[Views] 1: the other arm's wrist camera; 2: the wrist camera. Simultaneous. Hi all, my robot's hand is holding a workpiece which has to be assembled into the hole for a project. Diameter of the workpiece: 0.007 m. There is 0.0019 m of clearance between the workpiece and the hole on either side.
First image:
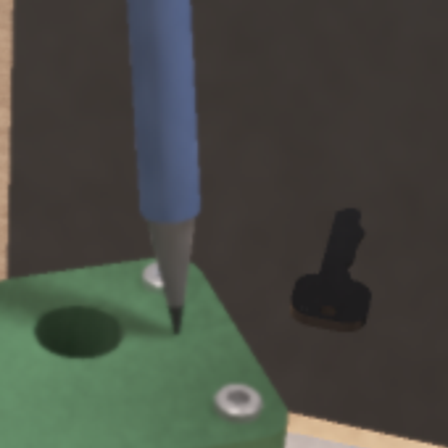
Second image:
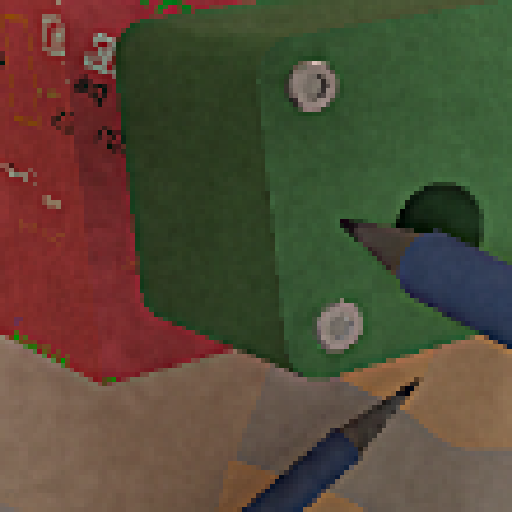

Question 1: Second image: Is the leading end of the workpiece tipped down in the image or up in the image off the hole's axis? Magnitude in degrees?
up, 7°

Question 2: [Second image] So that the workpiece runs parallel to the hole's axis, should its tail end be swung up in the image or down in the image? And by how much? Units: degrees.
up, 7°

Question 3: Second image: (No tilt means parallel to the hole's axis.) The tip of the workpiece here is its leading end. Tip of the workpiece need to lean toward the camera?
No

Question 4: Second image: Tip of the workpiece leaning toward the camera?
Yes

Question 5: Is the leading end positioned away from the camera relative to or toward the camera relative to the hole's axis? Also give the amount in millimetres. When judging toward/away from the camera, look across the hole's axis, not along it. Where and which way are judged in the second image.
toward, 11.8 mm

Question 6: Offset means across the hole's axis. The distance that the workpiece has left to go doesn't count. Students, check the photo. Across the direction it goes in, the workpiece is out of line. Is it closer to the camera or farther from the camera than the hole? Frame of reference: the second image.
Closer
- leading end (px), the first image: (177, 333)
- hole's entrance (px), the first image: (78, 330)
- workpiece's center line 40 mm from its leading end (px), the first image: (159, 20)
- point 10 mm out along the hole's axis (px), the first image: (81, 262)
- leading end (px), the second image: (342, 221)
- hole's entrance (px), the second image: (440, 232)
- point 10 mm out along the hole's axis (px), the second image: (487, 244)
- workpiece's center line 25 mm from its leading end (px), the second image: (478, 290)
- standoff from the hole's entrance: 0.2 mm
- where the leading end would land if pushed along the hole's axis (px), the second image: (341, 221)
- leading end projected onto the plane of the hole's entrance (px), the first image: (177, 334)

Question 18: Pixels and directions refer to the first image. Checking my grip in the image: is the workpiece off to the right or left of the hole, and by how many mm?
Right, 11.9 mm

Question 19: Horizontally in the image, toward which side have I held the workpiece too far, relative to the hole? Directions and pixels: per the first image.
The right.
